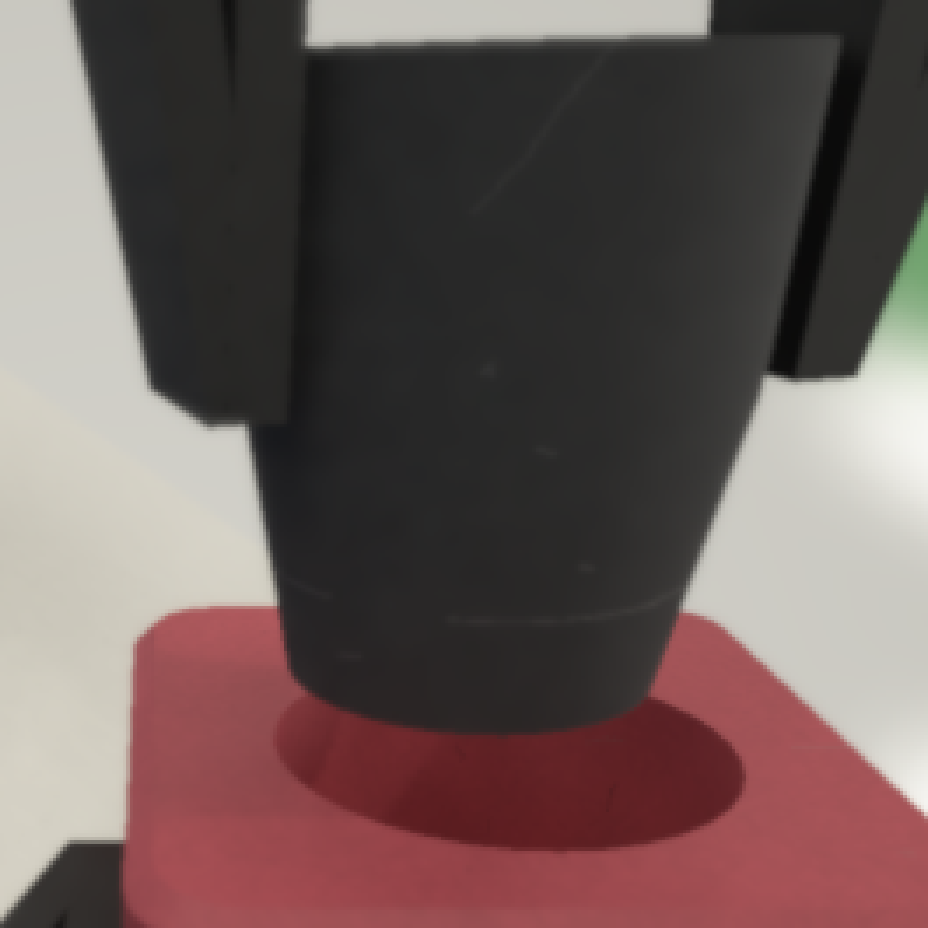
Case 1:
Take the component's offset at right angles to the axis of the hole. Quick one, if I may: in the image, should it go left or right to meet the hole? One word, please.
right
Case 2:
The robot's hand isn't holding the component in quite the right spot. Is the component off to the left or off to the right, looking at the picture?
It's off to the left.
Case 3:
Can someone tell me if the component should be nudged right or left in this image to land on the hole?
It should be nudged right.
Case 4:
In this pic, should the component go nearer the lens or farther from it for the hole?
Farther
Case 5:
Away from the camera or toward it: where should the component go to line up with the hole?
Away from it
